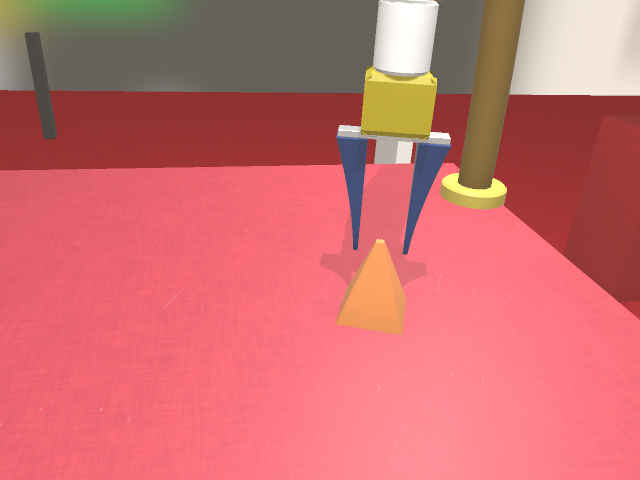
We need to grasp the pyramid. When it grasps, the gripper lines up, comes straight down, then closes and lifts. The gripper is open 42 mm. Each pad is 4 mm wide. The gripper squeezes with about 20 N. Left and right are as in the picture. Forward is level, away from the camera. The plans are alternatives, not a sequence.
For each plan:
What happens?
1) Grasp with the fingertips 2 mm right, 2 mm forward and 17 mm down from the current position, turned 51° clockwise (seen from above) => A finger hits the pyramid on the way in.
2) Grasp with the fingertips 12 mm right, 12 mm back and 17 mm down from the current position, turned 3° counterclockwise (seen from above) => A finger hits the pyramid on the way in.
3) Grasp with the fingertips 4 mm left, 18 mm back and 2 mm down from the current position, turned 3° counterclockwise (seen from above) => It's held firmly, and lifts cleanly.
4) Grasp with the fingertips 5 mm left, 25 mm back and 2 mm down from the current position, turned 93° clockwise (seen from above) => It's held firmly, and lifts cleanly.
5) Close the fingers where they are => The fingers miss it, and close on air.
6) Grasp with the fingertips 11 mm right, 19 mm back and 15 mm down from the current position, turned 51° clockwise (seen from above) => It slips out as the fingers close.
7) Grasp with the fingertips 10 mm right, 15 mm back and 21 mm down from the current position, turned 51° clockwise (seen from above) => It slips out as the fingers close.
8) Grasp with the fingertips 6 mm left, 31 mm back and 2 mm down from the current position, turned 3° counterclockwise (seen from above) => It's held firmly, and lifts cleanly.
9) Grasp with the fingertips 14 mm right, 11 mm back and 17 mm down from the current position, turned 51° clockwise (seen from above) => It slips out as the fingers close.
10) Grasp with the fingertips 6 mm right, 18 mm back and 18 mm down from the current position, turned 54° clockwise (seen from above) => It slips out as the fingers close.
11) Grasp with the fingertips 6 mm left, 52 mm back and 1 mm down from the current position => The fingers miss it, and close on air.
